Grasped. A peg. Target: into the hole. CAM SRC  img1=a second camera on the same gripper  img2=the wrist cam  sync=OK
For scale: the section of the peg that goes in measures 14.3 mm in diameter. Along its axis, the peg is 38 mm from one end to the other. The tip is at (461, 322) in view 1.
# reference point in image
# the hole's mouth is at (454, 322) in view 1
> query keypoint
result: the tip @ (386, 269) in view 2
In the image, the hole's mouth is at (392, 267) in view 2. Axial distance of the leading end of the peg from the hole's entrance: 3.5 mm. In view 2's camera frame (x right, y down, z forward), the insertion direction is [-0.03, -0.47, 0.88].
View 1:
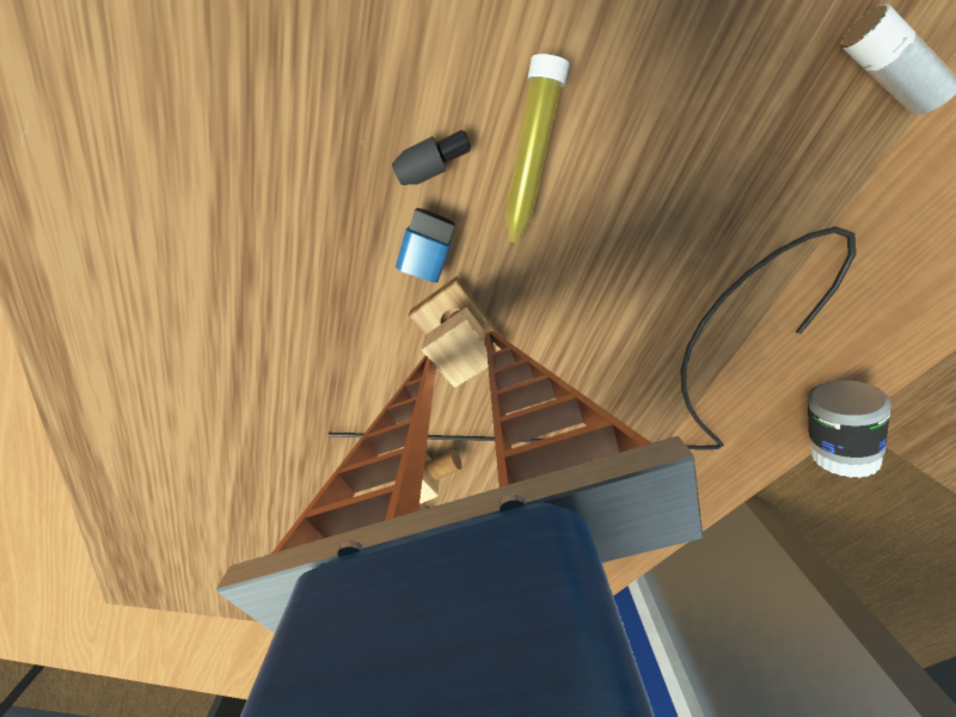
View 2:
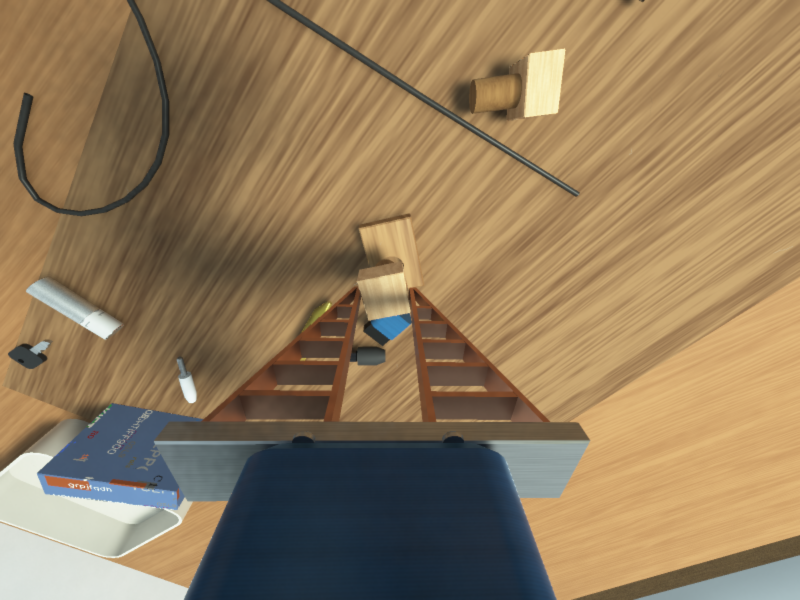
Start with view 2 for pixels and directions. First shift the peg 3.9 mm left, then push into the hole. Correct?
Not yet. That move goes the wrong way. Shift the peg 3.9 mm right. Then push it straight in.
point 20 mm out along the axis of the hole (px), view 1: (453, 338)
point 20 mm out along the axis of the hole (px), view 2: (392, 280)
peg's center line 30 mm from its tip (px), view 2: (385, 290)
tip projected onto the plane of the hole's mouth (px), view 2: (386, 267)
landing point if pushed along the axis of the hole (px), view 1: (461, 319)
